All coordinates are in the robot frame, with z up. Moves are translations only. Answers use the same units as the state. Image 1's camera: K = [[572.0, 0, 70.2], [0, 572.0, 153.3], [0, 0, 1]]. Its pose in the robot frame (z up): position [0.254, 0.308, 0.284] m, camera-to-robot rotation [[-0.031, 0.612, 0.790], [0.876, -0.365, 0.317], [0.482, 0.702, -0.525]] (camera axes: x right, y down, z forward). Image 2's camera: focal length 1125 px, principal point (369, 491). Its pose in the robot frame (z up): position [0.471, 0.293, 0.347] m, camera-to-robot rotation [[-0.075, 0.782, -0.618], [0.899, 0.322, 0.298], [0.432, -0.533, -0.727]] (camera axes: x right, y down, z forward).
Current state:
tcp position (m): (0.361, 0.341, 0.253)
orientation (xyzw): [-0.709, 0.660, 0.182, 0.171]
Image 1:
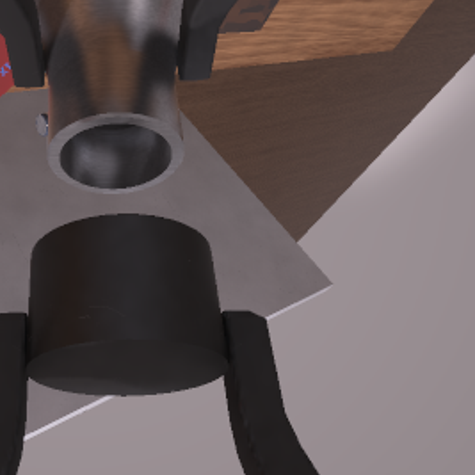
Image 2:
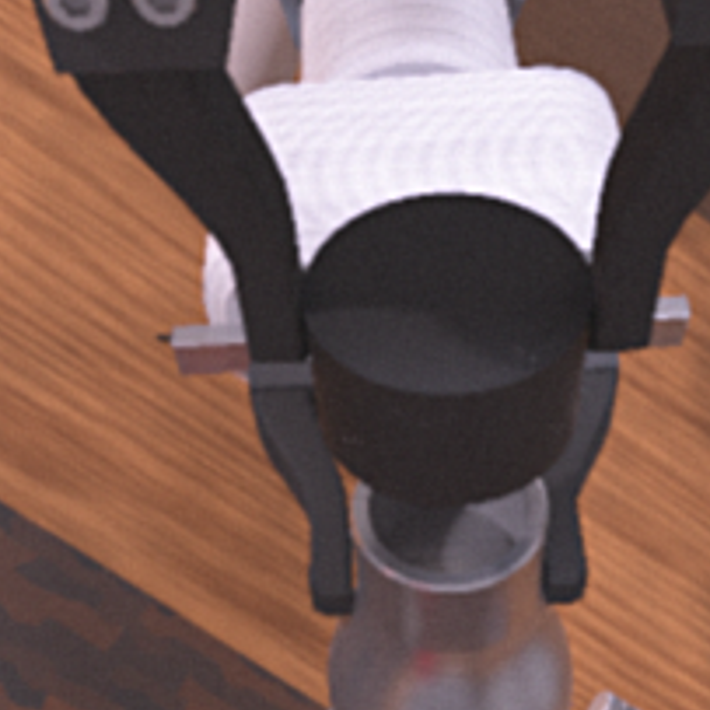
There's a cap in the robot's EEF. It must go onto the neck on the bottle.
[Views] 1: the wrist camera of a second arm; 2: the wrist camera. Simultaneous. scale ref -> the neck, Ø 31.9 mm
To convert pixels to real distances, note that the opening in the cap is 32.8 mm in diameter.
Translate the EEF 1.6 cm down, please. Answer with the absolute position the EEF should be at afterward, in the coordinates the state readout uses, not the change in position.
(0.361, 0.341, 0.237)
